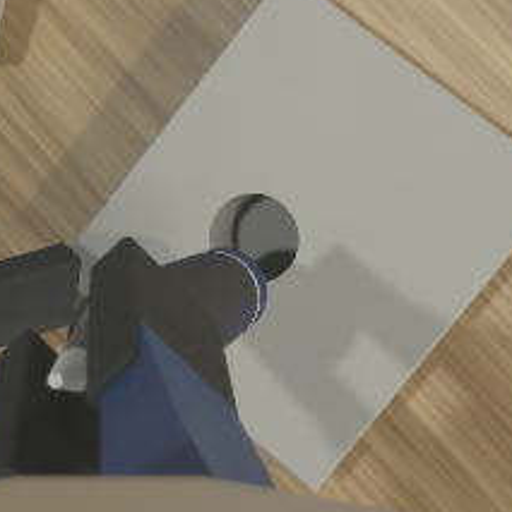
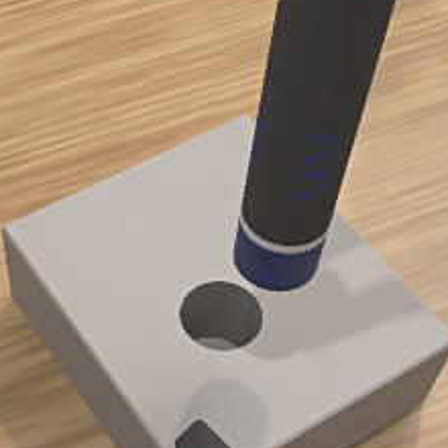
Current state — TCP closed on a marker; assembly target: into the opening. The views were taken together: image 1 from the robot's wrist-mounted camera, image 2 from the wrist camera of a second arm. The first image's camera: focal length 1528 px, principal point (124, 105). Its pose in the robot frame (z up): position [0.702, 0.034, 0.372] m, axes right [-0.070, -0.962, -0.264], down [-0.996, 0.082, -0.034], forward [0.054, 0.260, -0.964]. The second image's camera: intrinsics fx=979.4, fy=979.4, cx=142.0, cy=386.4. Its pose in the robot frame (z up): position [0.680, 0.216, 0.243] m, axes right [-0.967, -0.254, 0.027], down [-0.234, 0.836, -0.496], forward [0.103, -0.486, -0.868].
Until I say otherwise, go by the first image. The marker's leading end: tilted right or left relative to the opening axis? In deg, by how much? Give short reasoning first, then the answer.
Leading end at (223, 291)
50 mm back along its center line: (175, 317)
If it were straight, that would be at (159, 318)
The difference has a component of 15.9 px right
At about 6.17 px/mm, that's 15.9 / 6.17 = 2.6 mm
Its back end leans asin(2.6 / 50) = 3° that way, so its leading end points left
Answer: Left, 3 deg
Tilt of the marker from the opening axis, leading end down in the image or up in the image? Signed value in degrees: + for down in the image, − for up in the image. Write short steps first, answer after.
Leading end at (223, 291)
50 mm back along its center line: (175, 317)
If it were straight, that would be at (159, 318)
The difference has a component of 1.9 px up in the image
At about 6.34 px/mm, that's 1.9 / 6.34 = 0.3 mm
Its back end leans asin(0.3 / 50) = 0° that way
Answer: 0
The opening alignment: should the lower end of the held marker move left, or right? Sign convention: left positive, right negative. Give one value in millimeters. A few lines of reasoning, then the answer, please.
Leading end at (223, 291), opening at (253, 238)
Gap along the axis ≈ 25.3 mm
Pushed straight in, it lands at (248, 281)
Its miss has a component of 5.5 px left
Scale that way ≈ 4.81 px/mm
Offset = 5.5 / 4.81 = 1.1 mm
Answer: -1.1
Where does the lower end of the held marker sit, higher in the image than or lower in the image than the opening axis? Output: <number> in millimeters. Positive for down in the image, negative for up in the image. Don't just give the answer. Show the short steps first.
Leading end at (223, 291), opening at (253, 238)
Gap along the axis ≈ 25.3 mm
Pushed straight in, it lands at (248, 281)
Its miss has a component of 43.1 px down in the image
Scale that way ≈ 4.86 px/mm
Offset = 43.1 / 4.86 = 8.9 mm
Answer: 8.9
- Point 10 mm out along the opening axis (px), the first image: (244, 241)
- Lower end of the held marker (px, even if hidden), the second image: (274, 261)
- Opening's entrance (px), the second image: (221, 315)
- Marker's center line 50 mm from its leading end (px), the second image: (323, 53)
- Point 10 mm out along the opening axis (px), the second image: (225, 289)
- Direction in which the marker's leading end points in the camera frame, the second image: [-0.04, 0.54, 0.84]
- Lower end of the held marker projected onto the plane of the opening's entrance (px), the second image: (258, 330)
